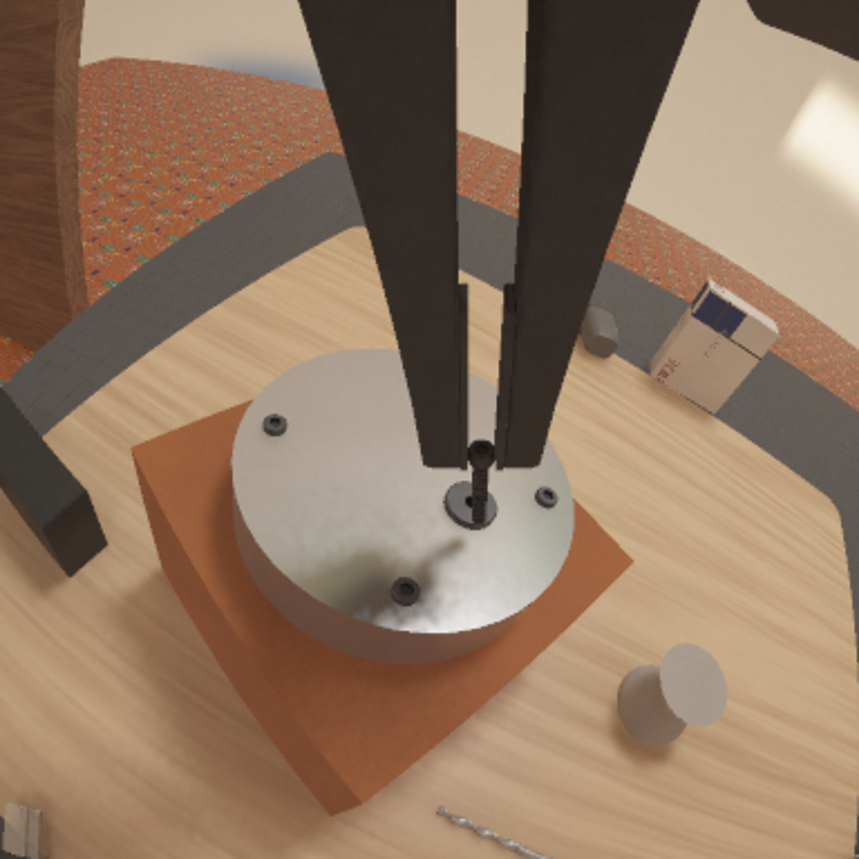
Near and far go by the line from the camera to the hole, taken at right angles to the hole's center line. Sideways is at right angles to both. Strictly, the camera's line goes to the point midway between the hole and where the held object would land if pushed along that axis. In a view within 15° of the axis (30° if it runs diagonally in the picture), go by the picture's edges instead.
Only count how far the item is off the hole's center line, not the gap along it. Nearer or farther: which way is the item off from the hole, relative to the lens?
Nearer
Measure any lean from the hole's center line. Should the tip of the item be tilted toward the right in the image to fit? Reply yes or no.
no
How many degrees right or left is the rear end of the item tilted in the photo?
15° left.
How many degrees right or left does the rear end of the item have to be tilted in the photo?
15° right.
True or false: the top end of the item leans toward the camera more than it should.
True
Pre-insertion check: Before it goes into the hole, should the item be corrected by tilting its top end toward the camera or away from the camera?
Its top end should be tilted 12° away from the camera.
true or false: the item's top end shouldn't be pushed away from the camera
false
